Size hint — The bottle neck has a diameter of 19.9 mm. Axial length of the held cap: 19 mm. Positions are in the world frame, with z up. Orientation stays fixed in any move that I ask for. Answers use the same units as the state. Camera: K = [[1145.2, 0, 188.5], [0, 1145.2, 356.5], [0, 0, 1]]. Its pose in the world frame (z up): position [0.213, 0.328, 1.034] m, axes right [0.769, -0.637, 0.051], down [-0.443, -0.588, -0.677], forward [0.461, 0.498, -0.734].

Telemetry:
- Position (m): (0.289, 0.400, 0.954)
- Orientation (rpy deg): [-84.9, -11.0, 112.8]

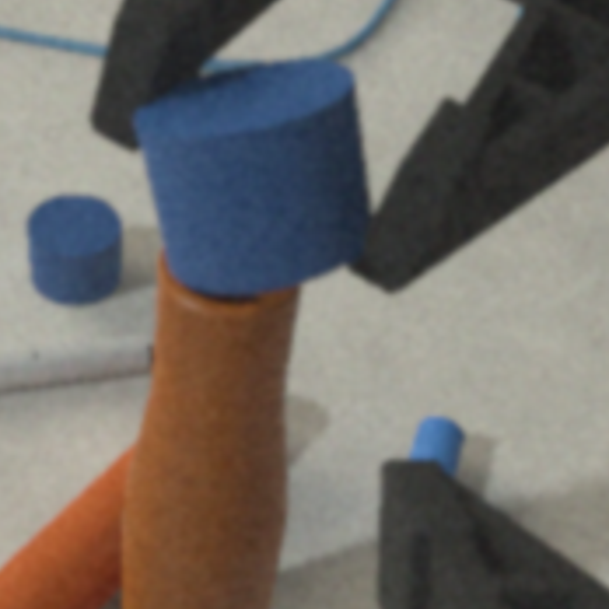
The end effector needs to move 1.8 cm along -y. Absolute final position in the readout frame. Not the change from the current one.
(0.289, 0.382, 0.954)
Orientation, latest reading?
[-84.9, -11.0, 112.8]
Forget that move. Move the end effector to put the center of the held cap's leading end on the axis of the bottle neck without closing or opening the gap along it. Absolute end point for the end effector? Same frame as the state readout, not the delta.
(0.293, 0.410, 0.954)
